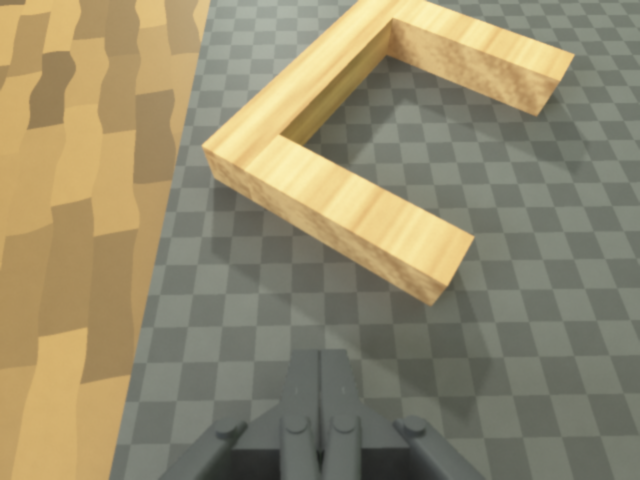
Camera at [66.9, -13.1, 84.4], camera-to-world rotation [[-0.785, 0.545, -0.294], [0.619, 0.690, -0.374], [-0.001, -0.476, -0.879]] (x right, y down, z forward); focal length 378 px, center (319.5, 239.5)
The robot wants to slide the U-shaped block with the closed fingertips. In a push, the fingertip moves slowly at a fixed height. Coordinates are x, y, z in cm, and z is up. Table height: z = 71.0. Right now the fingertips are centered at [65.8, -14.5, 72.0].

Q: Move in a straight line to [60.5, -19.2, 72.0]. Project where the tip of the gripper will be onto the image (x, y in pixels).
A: [352, 194]

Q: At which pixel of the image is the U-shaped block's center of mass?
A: [373, 103]

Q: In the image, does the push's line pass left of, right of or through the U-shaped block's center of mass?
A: Through it

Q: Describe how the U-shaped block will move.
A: It slides along with almost no turn.
